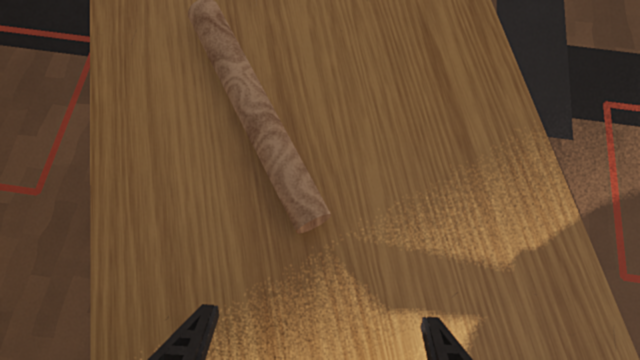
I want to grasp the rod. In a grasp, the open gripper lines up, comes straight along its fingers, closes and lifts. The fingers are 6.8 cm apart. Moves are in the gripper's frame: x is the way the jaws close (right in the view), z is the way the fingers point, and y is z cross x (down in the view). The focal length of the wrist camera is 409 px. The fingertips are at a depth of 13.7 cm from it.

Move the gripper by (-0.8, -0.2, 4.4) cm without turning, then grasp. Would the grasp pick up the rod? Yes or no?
No
